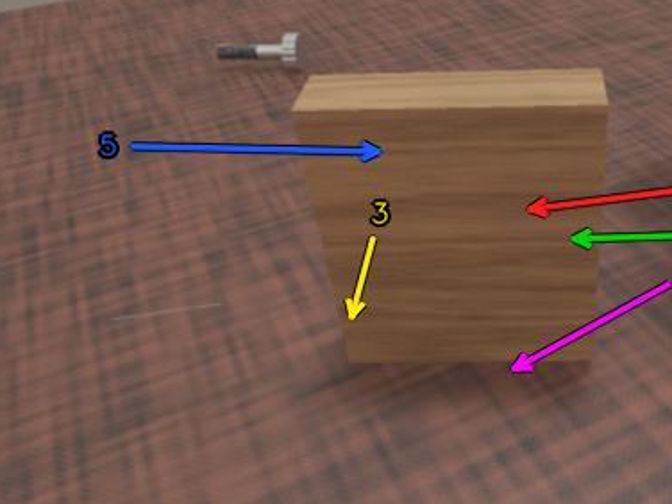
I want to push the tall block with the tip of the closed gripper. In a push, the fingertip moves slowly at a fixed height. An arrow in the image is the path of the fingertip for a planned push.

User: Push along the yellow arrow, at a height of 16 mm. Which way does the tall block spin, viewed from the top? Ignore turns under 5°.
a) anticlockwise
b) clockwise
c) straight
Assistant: a
